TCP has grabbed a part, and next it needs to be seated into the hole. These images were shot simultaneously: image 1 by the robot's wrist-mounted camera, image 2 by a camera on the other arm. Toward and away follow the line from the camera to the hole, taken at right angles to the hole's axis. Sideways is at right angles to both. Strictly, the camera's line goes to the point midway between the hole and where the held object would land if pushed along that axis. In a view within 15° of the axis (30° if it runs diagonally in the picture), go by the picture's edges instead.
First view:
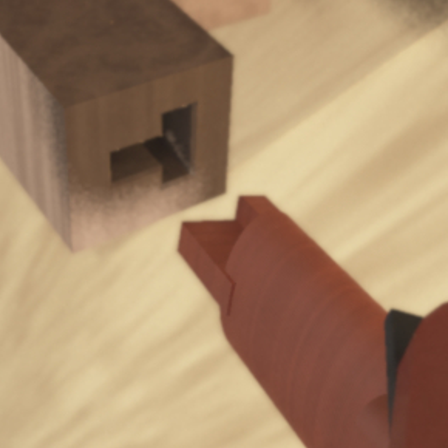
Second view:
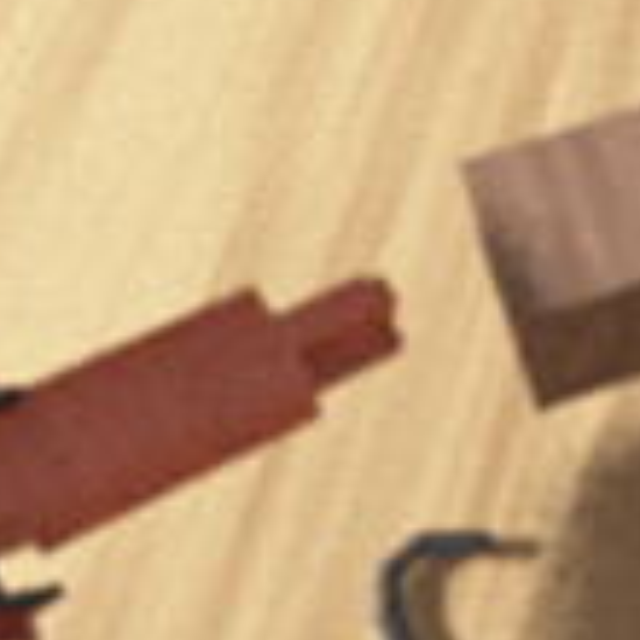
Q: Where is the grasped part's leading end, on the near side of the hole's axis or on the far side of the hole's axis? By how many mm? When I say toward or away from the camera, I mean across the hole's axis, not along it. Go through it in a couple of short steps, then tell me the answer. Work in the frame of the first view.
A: The first view: leading end at (217, 232), hole at (153, 155)
The second view: leading end at (388, 302), hole at (497, 290)
Let g be the gap along the axis, d the offset away from the first view's camera, and s the offset to the right in the first view
s ≈ -0.6 mm
In the first view it looks 11.4 mm out along the axis: 0.74 g + 0.68 d = 11.4
In the second view it looks 11.6 mm out along the axis: 1.0 g + 0.03 d + 0.01 s = 11.6
Solving: g = 11.5 mm, d = 4.3 mm
=> 4.3 mm to the far side
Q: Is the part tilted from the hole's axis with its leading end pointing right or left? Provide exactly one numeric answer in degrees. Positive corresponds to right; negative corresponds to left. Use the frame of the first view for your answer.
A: 1
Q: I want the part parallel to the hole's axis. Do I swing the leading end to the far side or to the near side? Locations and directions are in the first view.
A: Near side
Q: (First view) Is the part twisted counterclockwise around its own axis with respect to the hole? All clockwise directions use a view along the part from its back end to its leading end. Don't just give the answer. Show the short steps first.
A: Across its leading end, its midline runs from (179, 234) to (254, 231)
Matched to the hole, that would run from (178, 243) to (254, 222)
So it's rolled about 15° clockwise
=> No
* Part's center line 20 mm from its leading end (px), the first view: (293, 321)
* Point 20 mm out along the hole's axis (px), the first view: (248, 258)
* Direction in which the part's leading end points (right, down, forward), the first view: [-0.48, -0.35, 0.81]
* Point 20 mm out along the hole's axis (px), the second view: (316, 350)
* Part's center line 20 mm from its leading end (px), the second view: (214, 384)
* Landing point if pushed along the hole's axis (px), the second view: (489, 268)
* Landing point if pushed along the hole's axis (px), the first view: (165, 176)
